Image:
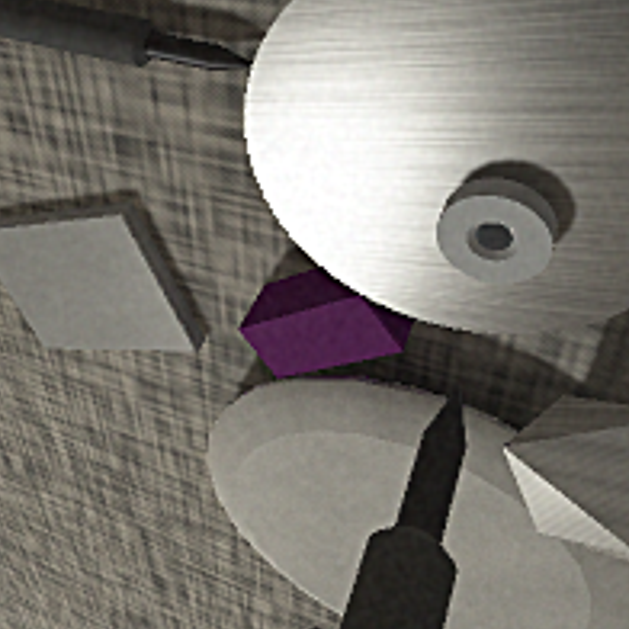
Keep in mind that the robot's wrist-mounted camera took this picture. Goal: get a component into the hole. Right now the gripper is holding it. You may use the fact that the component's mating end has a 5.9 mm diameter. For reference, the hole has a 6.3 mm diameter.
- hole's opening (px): (492, 241)
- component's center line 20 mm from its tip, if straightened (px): (423, 506)
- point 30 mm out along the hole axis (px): (453, 361)
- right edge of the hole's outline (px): (511, 246)
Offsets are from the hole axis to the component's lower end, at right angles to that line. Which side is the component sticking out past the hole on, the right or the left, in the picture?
right
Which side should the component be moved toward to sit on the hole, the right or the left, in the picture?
left
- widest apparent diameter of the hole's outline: 38 px
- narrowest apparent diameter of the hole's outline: 28 px
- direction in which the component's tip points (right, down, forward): [0.43, -0.62, 0.65]
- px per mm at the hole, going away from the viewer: 4.4
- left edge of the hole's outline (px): (474, 235)
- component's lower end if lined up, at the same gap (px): (442, 396)
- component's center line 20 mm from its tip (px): (424, 510)
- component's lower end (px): (458, 392)
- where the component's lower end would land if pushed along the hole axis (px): (506, 235)
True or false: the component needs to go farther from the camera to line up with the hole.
True
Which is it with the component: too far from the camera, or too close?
Too close to the camera, 2.0 mm.
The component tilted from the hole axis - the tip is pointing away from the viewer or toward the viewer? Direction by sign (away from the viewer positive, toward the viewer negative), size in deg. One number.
-2
